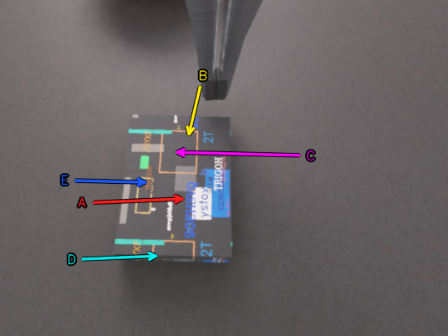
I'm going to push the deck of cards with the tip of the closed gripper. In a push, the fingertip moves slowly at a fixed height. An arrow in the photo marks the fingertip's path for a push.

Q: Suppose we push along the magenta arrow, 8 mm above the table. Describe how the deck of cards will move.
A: It slides, and turns counterclockwise by about 35° (seen from above).
